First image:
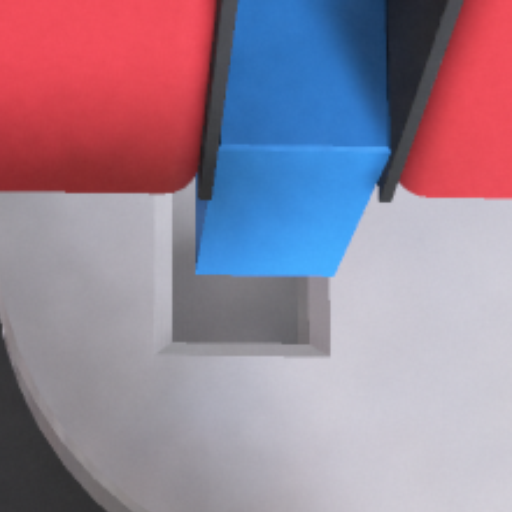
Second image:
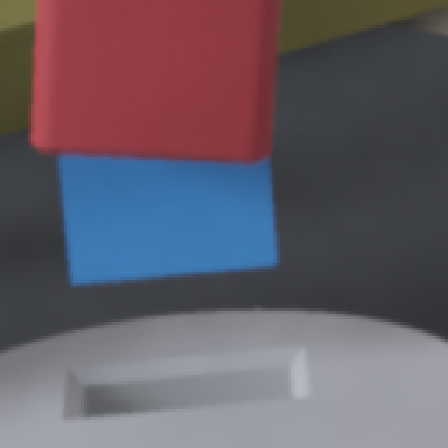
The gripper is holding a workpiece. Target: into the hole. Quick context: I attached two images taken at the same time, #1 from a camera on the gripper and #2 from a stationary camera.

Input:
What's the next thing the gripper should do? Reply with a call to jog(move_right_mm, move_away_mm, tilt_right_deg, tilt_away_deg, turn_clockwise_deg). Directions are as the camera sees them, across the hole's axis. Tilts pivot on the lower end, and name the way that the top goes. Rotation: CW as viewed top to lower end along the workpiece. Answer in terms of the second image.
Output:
jog(-0.1, 0.4, 0, 0, 0)

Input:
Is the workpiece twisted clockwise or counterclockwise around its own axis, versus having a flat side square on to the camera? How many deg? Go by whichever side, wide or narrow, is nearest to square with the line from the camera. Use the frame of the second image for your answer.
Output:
2° clockwise
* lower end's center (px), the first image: (263, 146)
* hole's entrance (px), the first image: (241, 214)
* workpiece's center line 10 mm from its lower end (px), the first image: (281, 76)
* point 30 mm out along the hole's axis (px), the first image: (292, 7)
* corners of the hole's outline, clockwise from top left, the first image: (173, 92), (309, 94), (311, 338), (172, 337)
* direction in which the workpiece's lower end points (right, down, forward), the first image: [-0.02, 0.14, 0.99]
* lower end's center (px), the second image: (175, 259)
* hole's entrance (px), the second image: (186, 381)
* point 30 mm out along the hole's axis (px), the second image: (155, 60)
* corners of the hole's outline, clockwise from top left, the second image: (82, 371), (289, 351), (293, 392), (78, 413)
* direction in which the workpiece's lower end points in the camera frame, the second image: [0.06, 0.97, 0.25]
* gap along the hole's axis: 11.7 mm
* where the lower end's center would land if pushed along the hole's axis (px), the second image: (187, 383)
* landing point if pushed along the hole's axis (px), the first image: (247, 212)
